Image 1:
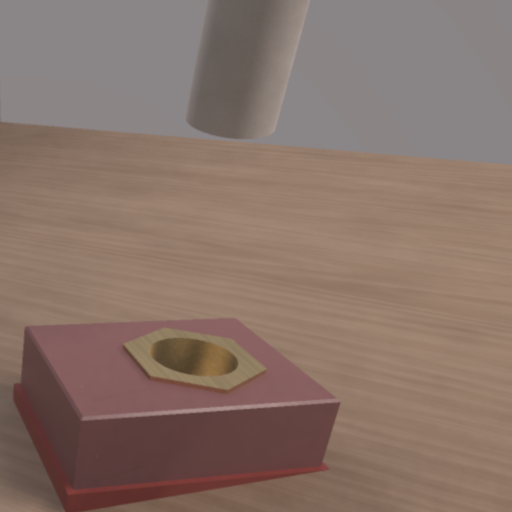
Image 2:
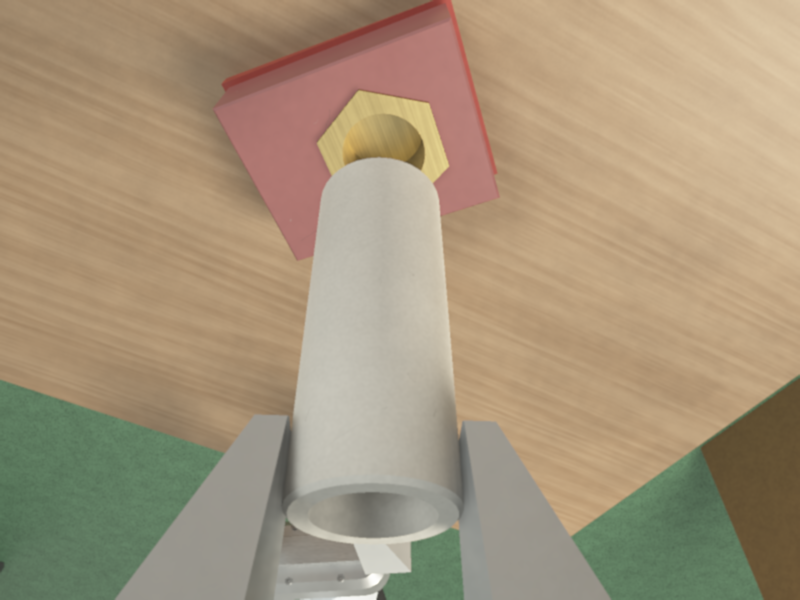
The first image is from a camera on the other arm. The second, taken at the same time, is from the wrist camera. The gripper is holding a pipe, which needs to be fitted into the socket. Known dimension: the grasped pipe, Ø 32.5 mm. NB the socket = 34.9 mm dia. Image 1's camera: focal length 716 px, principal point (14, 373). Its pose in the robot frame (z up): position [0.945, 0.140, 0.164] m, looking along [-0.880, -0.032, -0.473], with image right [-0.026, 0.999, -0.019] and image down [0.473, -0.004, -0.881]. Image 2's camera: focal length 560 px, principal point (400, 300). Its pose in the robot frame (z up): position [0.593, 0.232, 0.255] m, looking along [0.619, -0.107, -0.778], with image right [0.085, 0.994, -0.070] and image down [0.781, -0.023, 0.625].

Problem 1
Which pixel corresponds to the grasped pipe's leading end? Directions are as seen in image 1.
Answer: (229, 122)

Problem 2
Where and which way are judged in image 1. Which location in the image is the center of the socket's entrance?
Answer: (193, 356)

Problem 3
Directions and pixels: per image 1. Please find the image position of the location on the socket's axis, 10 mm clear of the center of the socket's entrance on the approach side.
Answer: (197, 333)

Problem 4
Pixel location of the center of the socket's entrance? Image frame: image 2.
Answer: (383, 154)

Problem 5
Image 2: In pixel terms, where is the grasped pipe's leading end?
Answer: (380, 207)

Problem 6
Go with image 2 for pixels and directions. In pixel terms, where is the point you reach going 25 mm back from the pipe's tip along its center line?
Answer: (378, 273)

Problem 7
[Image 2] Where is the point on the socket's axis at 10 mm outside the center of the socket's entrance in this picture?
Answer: (383, 164)

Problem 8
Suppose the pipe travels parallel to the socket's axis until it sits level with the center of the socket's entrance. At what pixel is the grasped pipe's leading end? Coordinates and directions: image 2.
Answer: (384, 105)

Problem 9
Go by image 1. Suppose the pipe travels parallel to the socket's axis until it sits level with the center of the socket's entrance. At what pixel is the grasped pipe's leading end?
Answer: (189, 335)

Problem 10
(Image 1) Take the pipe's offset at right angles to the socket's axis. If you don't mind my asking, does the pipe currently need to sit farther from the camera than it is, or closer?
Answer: closer

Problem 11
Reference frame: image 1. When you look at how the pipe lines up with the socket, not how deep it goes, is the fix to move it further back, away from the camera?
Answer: No

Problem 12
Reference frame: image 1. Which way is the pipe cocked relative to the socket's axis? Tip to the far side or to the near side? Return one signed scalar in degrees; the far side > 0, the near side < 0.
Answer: 12

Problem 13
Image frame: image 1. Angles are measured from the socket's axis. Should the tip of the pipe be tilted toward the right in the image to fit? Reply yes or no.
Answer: yes

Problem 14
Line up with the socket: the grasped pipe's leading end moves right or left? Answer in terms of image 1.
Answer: Right

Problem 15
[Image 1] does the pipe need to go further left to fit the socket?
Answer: no
